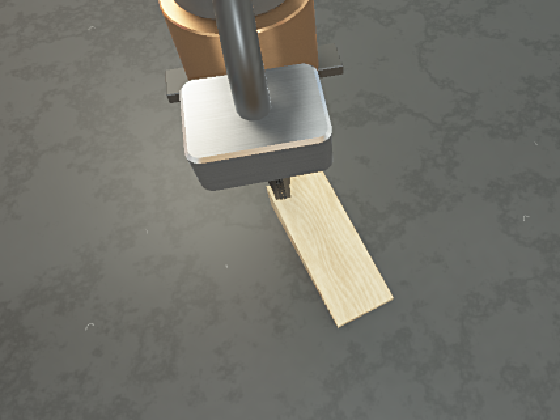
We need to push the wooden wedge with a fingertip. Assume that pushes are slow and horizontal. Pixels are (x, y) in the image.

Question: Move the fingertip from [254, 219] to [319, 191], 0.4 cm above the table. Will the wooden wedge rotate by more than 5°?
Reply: Yes
